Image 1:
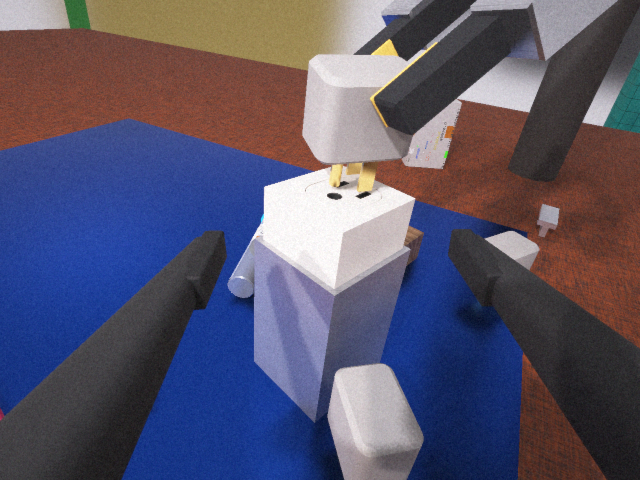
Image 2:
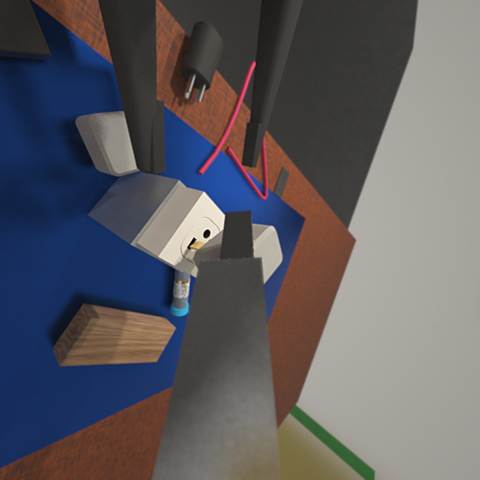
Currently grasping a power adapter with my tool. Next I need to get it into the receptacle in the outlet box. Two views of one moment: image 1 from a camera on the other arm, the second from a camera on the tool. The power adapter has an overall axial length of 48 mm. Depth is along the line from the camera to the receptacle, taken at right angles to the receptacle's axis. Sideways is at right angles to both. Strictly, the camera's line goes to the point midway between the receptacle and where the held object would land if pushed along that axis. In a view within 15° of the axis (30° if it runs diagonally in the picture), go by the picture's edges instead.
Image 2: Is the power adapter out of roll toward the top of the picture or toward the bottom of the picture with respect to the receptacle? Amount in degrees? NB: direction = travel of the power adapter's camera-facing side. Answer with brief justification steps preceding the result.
Across its tip, its midline runs from [194, 255] to [212, 240]
Matched to the receptacle, that would run from [197, 258] to [209, 237]
So it's rolled about 26° toward the top of the picture
Answer: 26° up
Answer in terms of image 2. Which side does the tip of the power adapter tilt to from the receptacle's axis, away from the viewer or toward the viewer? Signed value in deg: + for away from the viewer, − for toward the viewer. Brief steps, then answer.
If it were straight, the power adapter would be seen about 45° from end-on
It's seen about 39° from end-on
Its tail end leans 45 - 39 = 6° toward the viewer, so its tip points away from the viewer
Answer: 6
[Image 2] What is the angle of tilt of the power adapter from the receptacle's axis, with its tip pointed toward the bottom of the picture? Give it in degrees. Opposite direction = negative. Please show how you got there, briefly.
Tip at [203, 247]
30 mm back along its center line: [236, 256]
If it were straight, that would be at [237, 264]
The difference has a component of 6.5 px toward the top of the picture
At about 1.79 px/mm, that's 6.5 / 1.79 = 3.6 mm
Its tail end leans asin(3.6 / 30) = 7° that way, so its tip points toward the bottom of the picture
Answer: 7
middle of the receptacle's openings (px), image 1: [344, 192]
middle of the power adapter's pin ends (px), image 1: [347, 183]
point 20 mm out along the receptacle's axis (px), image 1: [350, 146]
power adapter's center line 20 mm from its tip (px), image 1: [355, 140]
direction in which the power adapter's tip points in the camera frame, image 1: [-0.11, 0.74, 0.67]
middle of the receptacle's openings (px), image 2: [202, 241]
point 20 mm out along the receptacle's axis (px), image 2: [223, 251]
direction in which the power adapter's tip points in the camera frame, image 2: [-0.75, -0.13, 0.65]
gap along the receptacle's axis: 2.8 mm
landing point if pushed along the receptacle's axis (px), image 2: [200, 246]
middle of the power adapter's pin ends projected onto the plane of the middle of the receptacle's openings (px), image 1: [346, 189]
